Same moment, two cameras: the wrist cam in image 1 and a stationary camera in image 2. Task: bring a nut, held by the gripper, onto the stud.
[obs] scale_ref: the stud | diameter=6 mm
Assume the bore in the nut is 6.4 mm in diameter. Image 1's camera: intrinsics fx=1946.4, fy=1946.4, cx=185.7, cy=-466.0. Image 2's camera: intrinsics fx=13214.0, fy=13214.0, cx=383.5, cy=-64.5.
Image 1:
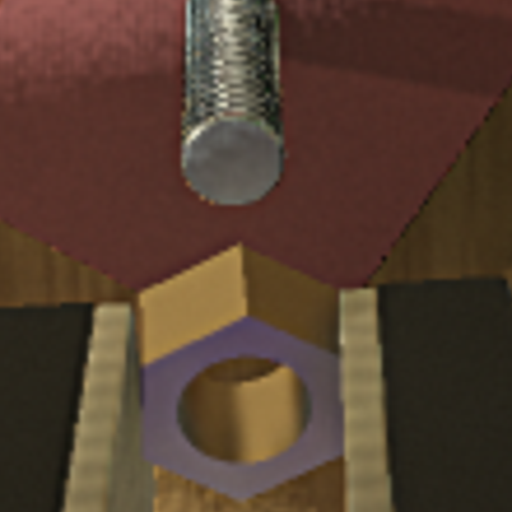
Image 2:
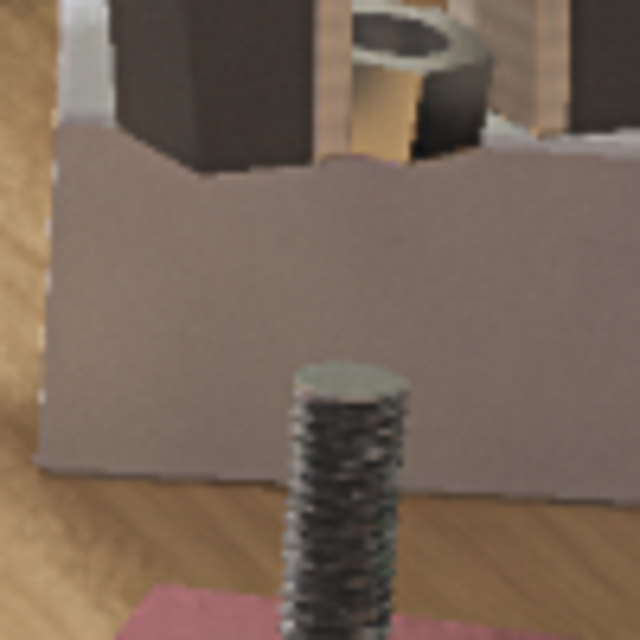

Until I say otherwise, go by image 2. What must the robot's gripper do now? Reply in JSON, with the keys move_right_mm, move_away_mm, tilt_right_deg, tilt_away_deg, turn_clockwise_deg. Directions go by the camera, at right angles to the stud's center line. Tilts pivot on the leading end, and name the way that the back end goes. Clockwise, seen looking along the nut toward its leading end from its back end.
{"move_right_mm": -0.4, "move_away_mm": 0.8, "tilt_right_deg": -5, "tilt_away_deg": 3, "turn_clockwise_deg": 0}
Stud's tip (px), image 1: [233, 162]
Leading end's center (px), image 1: [236, 332]
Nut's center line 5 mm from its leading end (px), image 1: [244, 408]
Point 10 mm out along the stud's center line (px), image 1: [234, 274]
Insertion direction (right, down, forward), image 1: [0.02, -0.26, 0.97]
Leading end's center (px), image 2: [373, 129]
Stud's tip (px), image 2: [350, 379]
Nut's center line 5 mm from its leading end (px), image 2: [388, 36]
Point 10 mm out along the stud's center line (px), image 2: [362, 189]
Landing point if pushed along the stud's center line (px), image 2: [357, 384]
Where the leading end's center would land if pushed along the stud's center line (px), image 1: [234, 175]
